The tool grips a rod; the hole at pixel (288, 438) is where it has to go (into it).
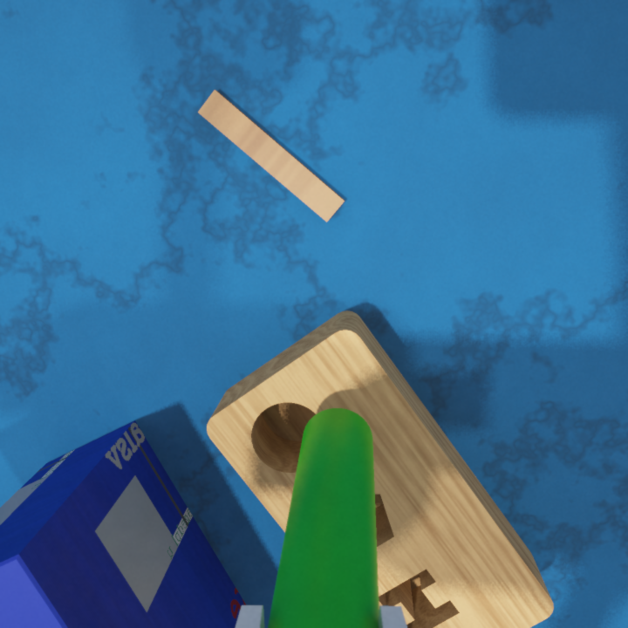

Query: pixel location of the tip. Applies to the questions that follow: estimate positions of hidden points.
(337, 437)
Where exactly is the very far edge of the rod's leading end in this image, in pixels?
(333, 462)
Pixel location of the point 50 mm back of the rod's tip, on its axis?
(328, 569)
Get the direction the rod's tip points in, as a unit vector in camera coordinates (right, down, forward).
[0.07, -0.28, 0.96]
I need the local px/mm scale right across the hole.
3.7
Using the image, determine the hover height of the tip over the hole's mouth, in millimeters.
8.6 mm
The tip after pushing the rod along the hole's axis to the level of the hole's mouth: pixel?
(339, 423)
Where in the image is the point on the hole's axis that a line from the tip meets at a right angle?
(285, 452)
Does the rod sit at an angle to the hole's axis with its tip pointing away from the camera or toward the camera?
Toward
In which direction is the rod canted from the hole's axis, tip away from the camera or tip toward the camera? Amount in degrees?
Toward, 3°
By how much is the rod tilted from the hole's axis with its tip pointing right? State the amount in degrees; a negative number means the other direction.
-1
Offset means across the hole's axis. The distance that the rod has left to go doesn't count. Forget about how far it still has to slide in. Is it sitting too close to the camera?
Yes
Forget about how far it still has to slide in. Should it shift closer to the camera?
No
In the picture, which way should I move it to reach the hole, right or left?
left
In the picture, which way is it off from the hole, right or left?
right
